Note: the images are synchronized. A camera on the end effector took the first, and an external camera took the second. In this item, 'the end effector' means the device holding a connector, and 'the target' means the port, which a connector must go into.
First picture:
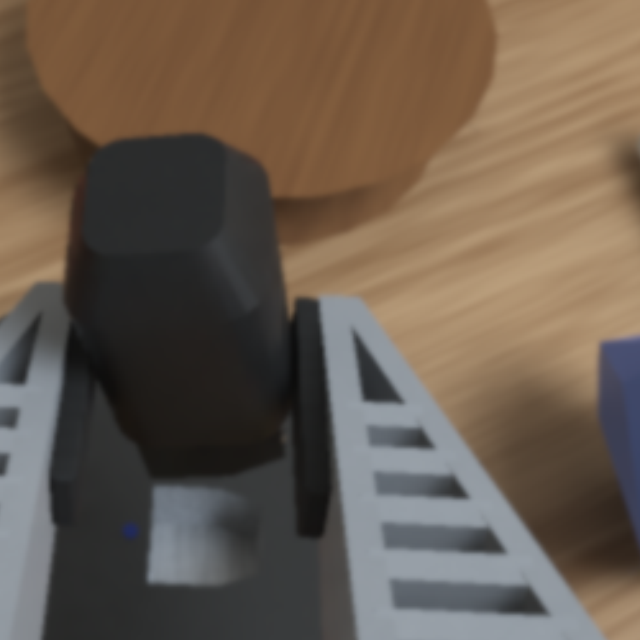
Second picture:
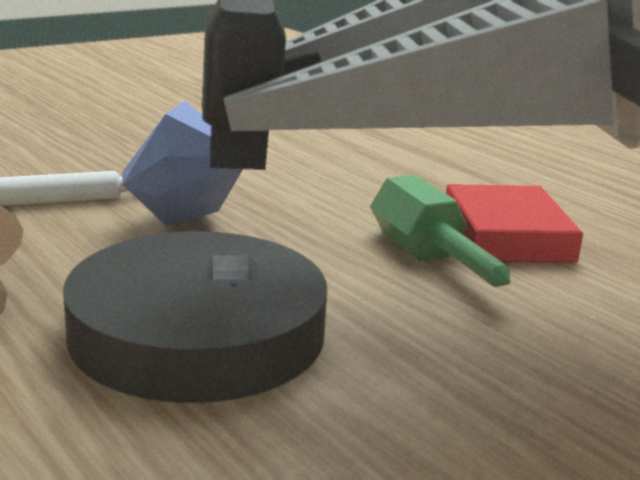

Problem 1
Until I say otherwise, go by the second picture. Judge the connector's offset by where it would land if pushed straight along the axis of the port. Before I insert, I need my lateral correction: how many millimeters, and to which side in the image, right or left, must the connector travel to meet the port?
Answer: 0.8 mm, left
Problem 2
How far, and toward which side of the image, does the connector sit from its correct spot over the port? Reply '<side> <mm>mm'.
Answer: right 0.8mm
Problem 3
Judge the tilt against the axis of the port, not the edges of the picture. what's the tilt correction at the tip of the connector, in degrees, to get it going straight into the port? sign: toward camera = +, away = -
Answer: +11°
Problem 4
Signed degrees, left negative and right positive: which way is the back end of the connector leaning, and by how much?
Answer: +3°
